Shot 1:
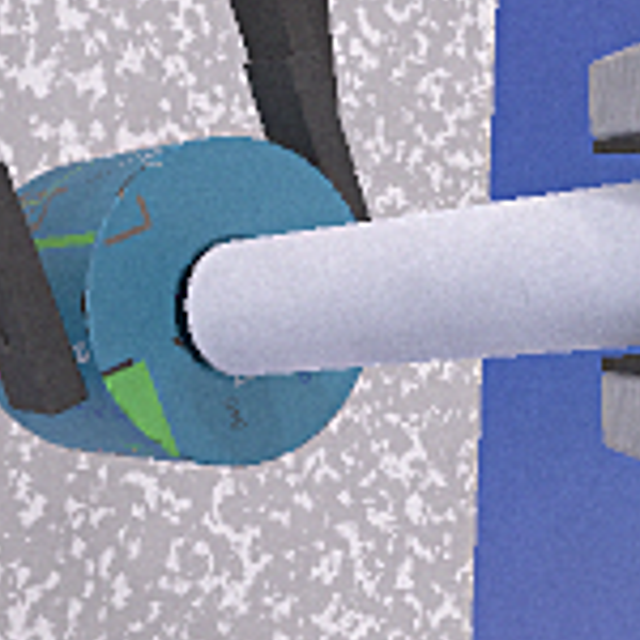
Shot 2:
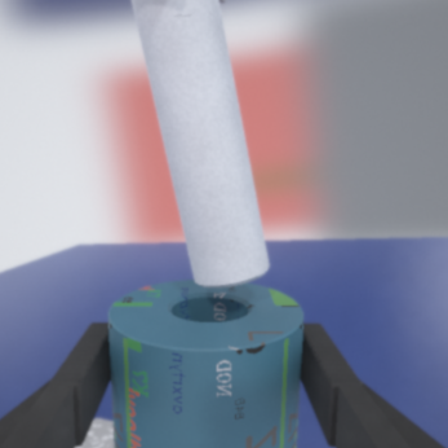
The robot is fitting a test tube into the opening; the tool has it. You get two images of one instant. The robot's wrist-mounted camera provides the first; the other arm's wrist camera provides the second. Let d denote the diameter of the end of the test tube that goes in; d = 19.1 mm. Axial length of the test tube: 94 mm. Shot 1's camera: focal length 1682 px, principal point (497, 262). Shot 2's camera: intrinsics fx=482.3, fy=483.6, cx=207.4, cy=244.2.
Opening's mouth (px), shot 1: (237, 308)
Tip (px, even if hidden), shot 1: (233, 309)
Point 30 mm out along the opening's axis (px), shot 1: (353, 304)
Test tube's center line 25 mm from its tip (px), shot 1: (361, 294)
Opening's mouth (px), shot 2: (209, 306)
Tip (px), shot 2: (232, 275)
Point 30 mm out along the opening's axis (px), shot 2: (210, 190)
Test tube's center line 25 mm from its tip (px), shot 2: (211, 177)
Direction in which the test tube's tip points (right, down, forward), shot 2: [0.21, 0.96, 0.20]
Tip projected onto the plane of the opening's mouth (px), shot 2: (231, 309)
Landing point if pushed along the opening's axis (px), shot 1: (202, 310)
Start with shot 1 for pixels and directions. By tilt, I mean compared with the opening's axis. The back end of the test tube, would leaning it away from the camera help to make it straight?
No
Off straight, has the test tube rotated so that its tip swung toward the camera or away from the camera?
Toward the camera
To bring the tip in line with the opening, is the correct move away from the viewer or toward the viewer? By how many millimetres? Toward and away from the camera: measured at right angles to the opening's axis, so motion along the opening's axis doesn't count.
Away, 6.0 mm
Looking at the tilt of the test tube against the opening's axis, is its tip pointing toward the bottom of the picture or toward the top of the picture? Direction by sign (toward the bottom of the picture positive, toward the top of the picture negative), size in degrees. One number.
3
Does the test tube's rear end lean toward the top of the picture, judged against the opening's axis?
Yes
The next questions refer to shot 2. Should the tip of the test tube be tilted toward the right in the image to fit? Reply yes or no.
no
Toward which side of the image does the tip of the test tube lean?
Right
